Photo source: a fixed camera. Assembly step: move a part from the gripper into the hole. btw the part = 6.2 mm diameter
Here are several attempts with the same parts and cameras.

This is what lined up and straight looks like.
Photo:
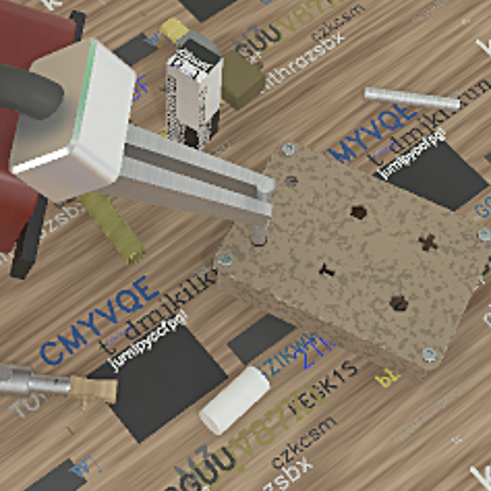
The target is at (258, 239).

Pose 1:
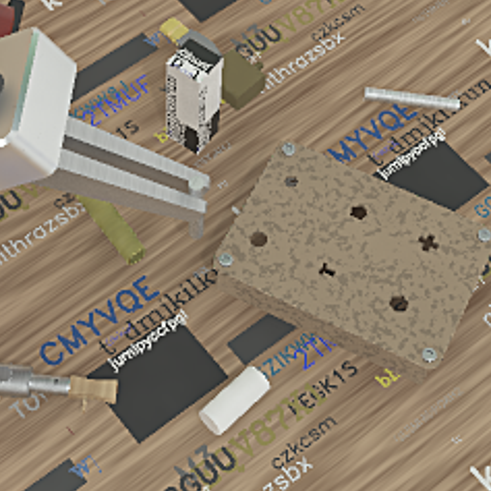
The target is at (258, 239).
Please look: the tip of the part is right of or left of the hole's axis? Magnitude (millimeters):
Left, 26.5 mm

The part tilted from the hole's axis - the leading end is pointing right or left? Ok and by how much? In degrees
Right, 1 deg

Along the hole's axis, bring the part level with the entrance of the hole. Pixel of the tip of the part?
(196, 235)

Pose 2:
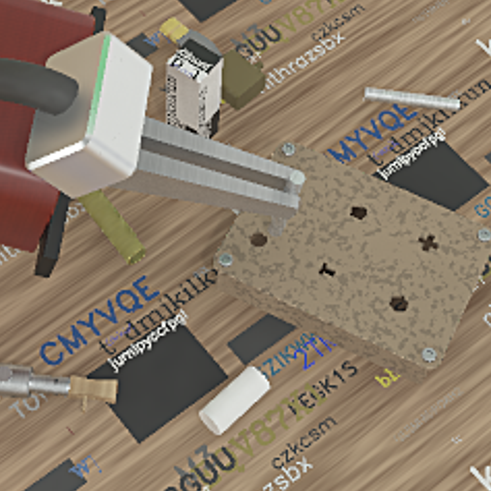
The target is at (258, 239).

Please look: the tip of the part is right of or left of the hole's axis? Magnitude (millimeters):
Right, 6.5 mm

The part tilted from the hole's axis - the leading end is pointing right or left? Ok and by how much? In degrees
Left, 7 deg

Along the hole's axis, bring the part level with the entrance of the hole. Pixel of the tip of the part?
(273, 240)

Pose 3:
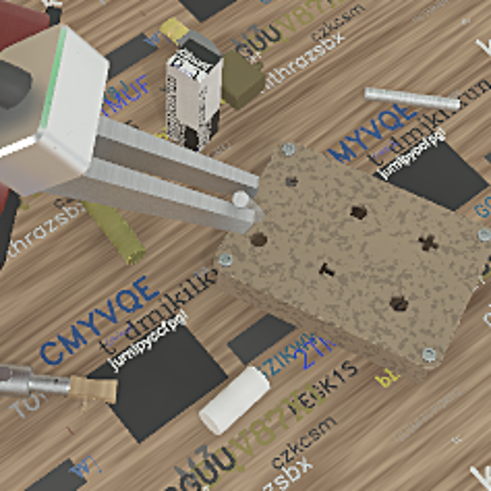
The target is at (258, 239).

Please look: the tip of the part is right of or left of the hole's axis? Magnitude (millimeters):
Left, 2.0 mm

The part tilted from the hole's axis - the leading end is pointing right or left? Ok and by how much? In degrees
Right, 9 deg

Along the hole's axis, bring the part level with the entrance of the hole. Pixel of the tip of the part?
(253, 238)

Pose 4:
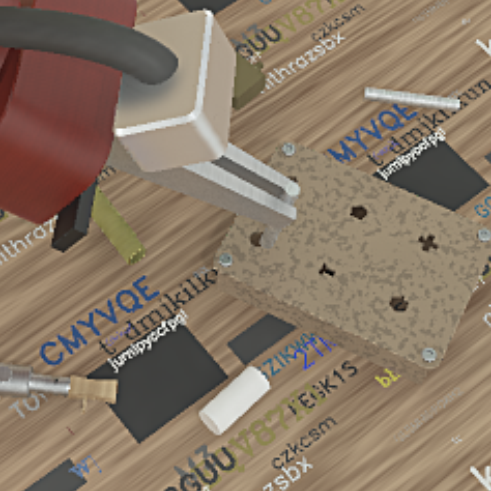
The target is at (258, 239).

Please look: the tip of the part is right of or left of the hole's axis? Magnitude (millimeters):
Right, 3.6 mm

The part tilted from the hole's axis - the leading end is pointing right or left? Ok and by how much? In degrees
Left, 9 deg

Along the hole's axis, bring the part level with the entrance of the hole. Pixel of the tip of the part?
(266, 243)

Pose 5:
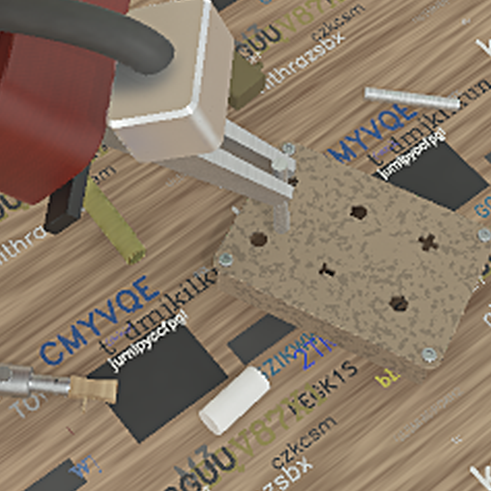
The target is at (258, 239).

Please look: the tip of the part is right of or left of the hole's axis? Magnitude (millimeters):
Right, 8.8 mm

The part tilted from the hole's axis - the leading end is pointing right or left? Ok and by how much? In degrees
Right, 5 deg

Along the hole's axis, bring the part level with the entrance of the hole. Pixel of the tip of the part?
(279, 241)

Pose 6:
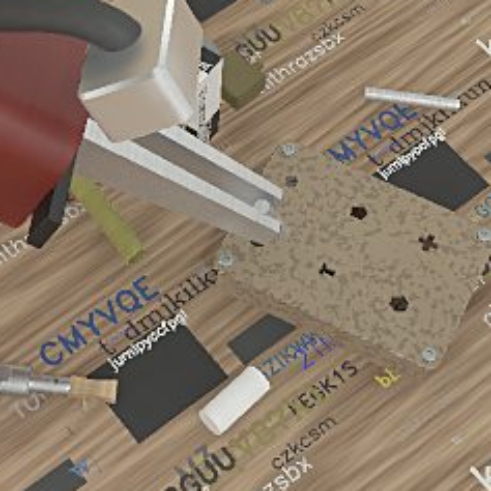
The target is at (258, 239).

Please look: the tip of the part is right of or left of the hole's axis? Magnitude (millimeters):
Right, 10.0 mm

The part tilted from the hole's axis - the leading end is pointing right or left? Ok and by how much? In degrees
Right, 13 deg

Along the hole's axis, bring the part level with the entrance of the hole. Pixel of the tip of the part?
(282, 240)

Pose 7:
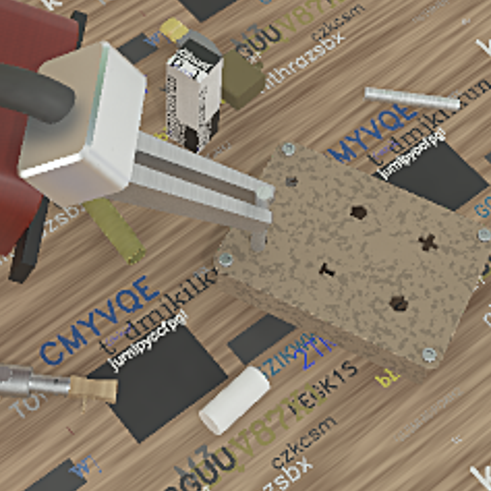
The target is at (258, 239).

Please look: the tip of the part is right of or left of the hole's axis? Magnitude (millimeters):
Left, 0.1 mm

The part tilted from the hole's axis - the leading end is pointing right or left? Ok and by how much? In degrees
0 deg

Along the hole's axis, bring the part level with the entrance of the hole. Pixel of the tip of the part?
(257, 247)
